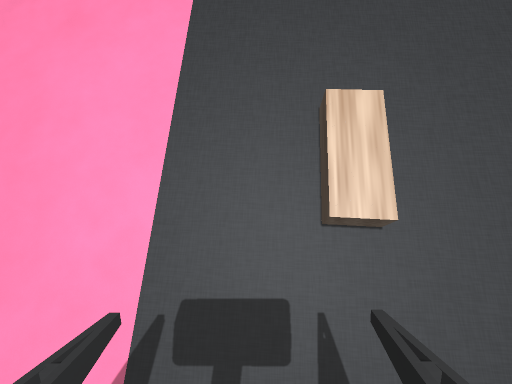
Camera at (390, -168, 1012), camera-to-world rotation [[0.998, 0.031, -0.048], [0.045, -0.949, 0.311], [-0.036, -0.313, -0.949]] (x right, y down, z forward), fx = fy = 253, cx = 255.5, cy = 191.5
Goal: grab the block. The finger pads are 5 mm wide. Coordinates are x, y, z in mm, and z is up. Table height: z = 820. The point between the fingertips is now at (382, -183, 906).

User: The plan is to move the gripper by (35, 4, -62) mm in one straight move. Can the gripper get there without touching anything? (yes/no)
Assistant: yes

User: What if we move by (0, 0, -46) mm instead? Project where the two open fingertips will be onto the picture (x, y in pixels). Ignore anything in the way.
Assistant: (165, 305) and (337, 302)

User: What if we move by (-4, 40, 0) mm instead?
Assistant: (129, 216) and (350, 211)
